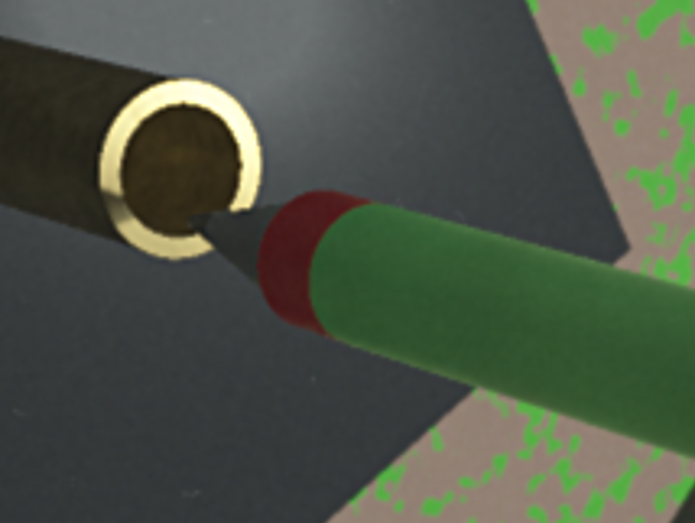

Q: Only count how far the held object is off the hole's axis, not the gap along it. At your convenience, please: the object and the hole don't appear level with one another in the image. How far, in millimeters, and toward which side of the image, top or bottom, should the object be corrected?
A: Toward the top, 3.7 mm
